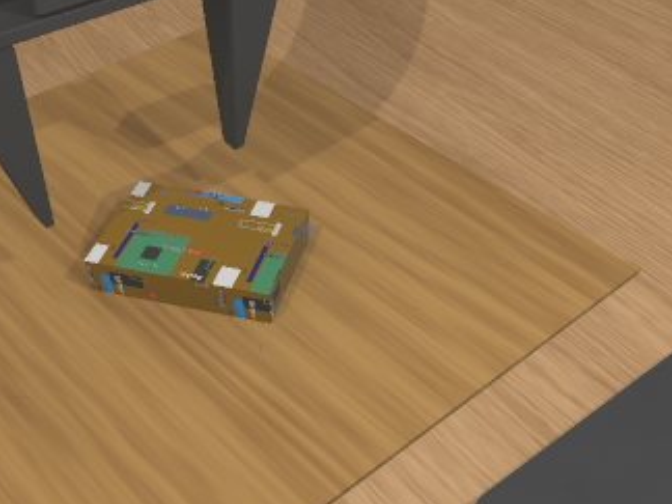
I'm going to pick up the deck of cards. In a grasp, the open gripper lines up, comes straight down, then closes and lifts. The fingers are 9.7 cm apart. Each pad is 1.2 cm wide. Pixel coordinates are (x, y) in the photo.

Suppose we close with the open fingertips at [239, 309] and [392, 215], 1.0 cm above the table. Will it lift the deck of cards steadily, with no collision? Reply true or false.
false
